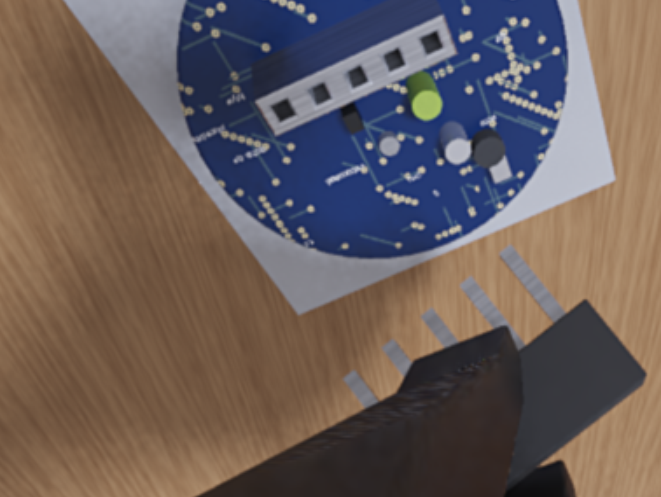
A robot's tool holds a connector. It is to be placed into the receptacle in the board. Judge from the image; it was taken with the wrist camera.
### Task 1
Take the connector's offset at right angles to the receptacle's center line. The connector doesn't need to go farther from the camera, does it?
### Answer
No, it doesn't.

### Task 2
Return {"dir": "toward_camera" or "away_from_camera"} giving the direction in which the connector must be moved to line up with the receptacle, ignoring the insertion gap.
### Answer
{"dir": "toward_camera"}

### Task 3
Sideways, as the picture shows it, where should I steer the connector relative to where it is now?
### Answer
Further left

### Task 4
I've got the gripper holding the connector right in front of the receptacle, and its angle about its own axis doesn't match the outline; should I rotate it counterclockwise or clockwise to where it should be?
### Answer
Rotate it 4° clockwise.

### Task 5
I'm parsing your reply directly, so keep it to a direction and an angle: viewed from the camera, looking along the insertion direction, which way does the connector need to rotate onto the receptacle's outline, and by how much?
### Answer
clockwise 4°

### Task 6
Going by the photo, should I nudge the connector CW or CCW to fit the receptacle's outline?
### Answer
Nudge it 4° CW.

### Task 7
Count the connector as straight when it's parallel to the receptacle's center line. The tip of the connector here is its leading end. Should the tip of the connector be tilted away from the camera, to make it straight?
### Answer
Yes

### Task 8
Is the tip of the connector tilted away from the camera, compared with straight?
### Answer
No

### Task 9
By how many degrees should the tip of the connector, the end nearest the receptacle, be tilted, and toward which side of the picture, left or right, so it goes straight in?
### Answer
22° to the right

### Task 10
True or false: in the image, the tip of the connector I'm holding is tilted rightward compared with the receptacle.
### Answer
False

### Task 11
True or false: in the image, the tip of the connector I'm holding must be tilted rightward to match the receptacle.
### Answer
True
